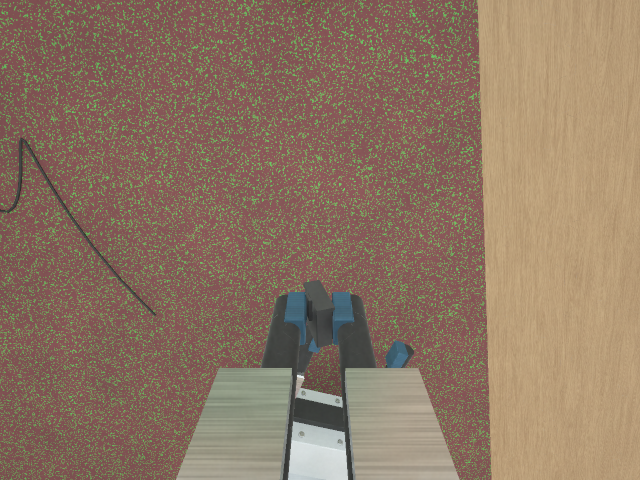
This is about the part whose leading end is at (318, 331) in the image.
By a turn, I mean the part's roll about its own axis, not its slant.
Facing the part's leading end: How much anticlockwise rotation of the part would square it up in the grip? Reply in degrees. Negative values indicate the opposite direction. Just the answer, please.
18

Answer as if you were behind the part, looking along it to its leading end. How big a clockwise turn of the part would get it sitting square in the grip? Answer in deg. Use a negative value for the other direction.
18

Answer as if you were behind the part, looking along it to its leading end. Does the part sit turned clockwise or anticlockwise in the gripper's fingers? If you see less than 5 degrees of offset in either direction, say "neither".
Anticlockwise
